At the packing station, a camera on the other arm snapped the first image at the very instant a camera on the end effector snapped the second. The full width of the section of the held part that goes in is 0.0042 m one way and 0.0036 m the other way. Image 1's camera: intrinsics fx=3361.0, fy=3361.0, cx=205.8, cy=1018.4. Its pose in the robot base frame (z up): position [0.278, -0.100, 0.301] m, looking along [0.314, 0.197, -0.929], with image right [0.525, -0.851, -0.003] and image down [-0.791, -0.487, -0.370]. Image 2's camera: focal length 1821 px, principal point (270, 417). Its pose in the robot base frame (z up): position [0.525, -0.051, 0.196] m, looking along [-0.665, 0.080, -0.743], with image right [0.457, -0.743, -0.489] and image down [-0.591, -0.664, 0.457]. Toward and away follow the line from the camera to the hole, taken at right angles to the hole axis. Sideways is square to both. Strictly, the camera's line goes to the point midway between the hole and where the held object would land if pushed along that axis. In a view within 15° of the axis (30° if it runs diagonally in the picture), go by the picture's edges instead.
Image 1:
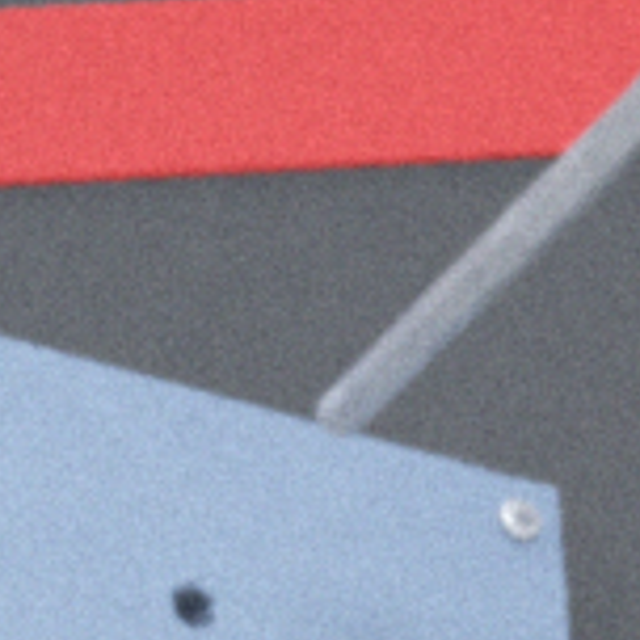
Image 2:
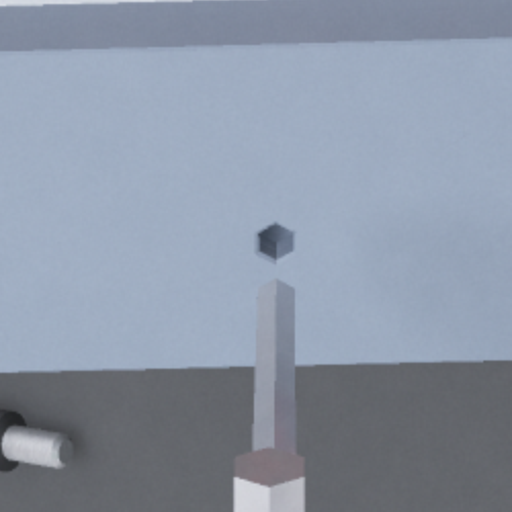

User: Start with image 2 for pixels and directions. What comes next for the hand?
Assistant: Shift the held part 0.0057 m away from the camera. Then push it straight in.
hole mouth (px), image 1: (196, 606)
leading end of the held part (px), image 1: (335, 420)
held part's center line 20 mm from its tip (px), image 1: (462, 292)
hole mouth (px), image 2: (276, 243)
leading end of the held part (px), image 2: (276, 296)
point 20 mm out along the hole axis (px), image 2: (276, 326)
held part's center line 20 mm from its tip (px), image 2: (275, 391)
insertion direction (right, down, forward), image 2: [0.00, -0.51, 0.86]
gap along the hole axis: 0.0244 m
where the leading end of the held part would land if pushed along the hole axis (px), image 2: (275, 196)
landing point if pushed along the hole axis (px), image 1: (196, 550)
